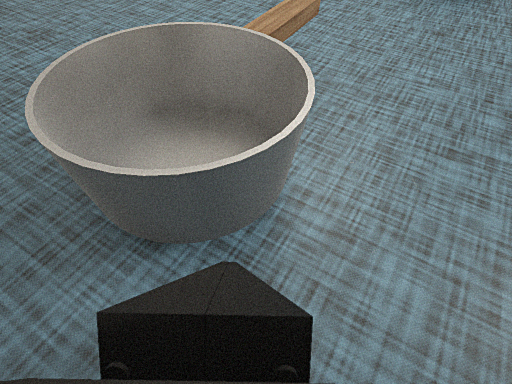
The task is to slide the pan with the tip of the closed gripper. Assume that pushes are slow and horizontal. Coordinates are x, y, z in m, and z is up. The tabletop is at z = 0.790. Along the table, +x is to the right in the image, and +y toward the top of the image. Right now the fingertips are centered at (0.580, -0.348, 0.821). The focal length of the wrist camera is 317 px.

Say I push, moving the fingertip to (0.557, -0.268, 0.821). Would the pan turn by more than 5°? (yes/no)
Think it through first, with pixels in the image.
The push goes from (228, 278) to (196, 150).
In the image, it goes mostly up.
The center of mass is at (193, 130). Projected to the push's height, it's at (192, 121).
The push's line passes through the center of mass.
Pushing up, through the center of mass, slides it with almost no turn.
Answer: no

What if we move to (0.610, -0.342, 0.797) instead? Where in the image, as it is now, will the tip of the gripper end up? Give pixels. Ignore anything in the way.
(292, 290)
